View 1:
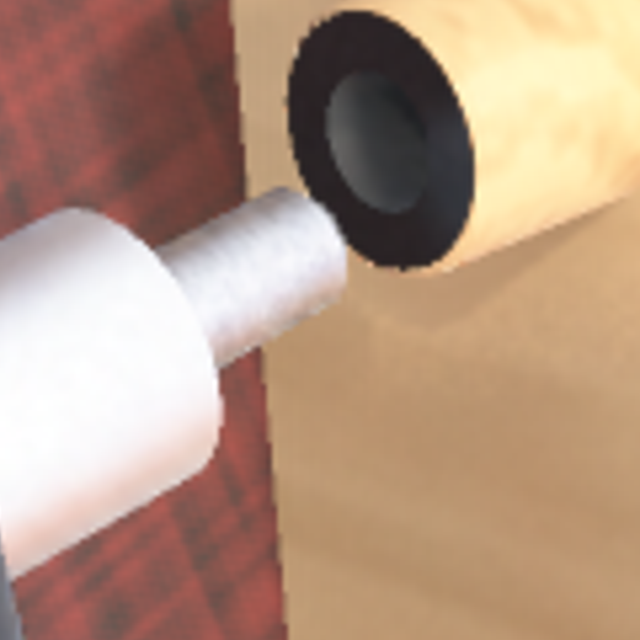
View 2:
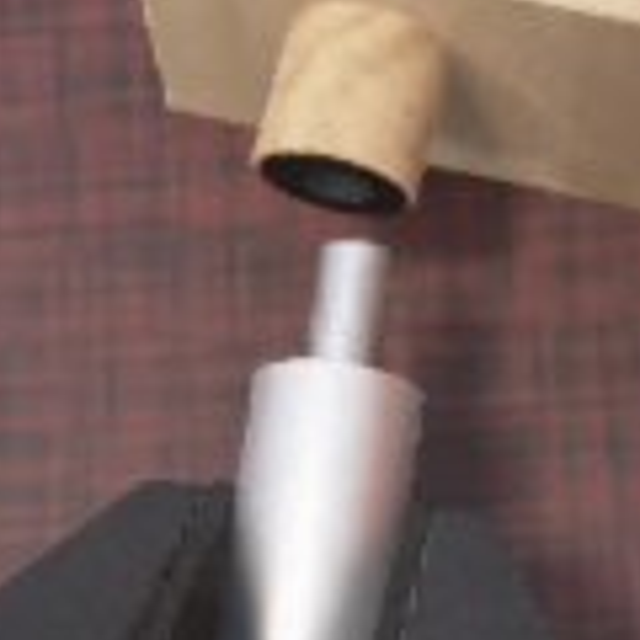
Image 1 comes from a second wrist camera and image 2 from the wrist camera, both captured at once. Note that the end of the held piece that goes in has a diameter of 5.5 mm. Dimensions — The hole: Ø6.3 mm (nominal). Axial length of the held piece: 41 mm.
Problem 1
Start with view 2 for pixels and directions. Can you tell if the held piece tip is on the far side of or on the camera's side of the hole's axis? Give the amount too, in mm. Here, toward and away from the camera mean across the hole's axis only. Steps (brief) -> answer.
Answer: View 2: tip at x=359, y=244, hole at x=333, y=184
View 1: tip at x=314, y=239, hole at x=378, y=141
Let g be the gap along the axis, d the offset away from view 2's camera, and s the offset to the right in view 2
s ≈ 3.0 mm
In view 2 it looks 3.8 mm out along the axis: 0.94 g + 0.34 d = 3.8
In view 1 it looks 2.9 mm across the axis (down is positive): -0.53 d + 0.85 s = 2.9
Solving: g = 4.3 mm, d = -0.7 mm
Final answer: camera's side, 0.7 mm

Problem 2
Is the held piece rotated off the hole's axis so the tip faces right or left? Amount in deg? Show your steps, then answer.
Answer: Tip at x=359, y=244
20 mm back along its center line: x=321, y=509
If it were straight, that would be at x=290, y=504
The difference has a component of 30.8 px right
At about 14.24 px/mm, that's 30.8 / 14.24 = 2.2 mm
Its rear end leans asin(2.2 / 20) = 6° that way, so its tip points left
Final answer: left, 6°

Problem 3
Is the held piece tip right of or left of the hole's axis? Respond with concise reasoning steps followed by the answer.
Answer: Tip at x=359, y=244, hole at x=333, y=184
Gap along the axis ≈ 4.3 mm
Pushed straight in, it lands at x=373, y=191
Its miss has a component of 40.8 px right
Scale that way ≈ 13.6 px/mm
Offset = 40.8 / 13.6 = 3.0 mm
Final answer: right
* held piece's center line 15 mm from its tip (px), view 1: x=45, y=386
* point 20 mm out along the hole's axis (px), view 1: x=11, y=282
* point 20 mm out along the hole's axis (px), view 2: x=264, y=439
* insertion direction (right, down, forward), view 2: [0.20, -0.91, 0.37]
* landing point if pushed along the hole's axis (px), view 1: x=387, y=210

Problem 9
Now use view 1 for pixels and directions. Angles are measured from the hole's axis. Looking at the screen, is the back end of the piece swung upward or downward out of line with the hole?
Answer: downward
